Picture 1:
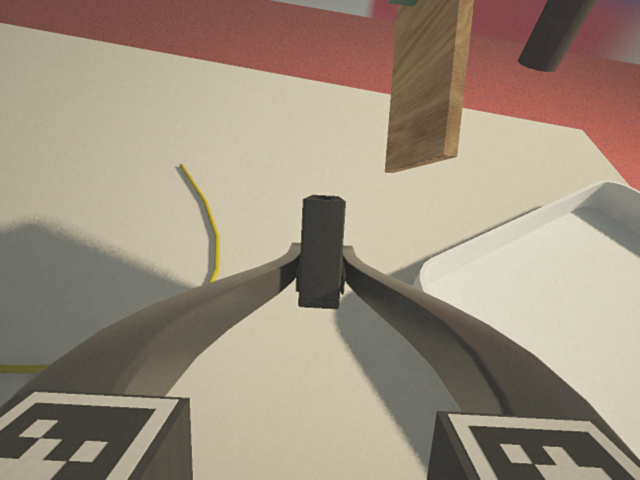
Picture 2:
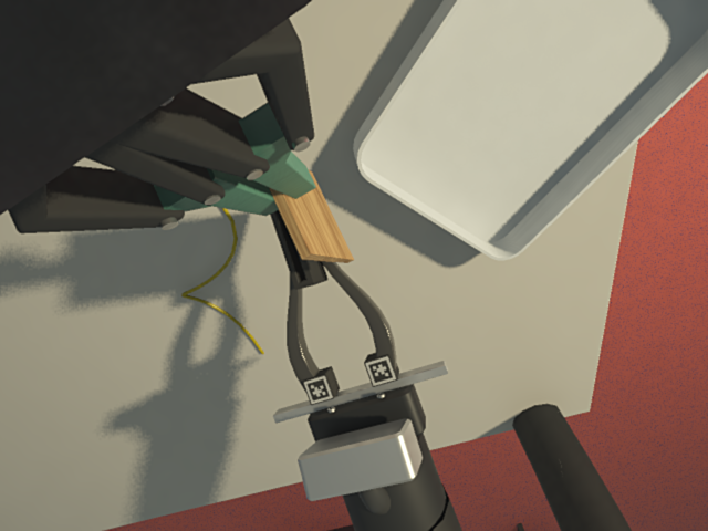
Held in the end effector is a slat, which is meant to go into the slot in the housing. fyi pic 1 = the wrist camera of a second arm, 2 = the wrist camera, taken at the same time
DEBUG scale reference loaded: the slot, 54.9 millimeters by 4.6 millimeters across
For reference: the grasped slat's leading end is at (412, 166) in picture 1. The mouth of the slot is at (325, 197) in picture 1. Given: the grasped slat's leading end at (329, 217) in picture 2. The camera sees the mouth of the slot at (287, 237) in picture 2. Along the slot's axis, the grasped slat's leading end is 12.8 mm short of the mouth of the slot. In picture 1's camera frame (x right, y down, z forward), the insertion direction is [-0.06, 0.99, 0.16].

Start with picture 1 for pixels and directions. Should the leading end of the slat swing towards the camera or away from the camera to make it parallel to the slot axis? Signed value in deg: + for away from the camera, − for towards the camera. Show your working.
Leading end at (412, 166)
50 mm back along its center line: (425, 20)
If it were straight, that would be at (427, 16)
The difference has a component of 3.6 px away from the camera
At about 1.65 px/mm, that's 3.6 / 1.65 = 2.2 mm
Its tail end leans asin(2.2 / 50) = 3° that way, so its leading end points towards the camera
Answer: 3
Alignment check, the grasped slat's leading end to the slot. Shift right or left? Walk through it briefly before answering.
Leading end at (412, 166), slot at (325, 197)
Gap along the axis ≈ 12.8 mm
Pushed straight in, it lands at (408, 201)
Its miss has a component of 83.9 px right
Scale that way ≈ 2.7 px/mm
Offset = 83.9 / 2.7 = 31.1 mm
Answer: Left
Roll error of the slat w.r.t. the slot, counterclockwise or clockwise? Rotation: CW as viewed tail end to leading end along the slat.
Counterclockwise
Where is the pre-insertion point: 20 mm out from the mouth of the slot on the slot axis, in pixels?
(328, 141)
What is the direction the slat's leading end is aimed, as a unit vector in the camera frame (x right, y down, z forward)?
[-0.06, 0.99, 0.12]
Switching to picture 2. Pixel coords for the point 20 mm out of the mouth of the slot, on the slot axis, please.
(273, 235)
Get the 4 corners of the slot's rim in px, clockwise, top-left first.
(270, 196), (276, 193), (306, 279), (299, 282)
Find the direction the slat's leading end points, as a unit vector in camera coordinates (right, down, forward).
[0.22, 0.03, 0.98]
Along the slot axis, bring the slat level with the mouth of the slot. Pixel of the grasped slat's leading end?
(335, 219)
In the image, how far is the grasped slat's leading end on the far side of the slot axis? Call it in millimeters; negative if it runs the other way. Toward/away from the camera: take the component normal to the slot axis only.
-26.6
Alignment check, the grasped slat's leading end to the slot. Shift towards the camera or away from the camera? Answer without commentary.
Away
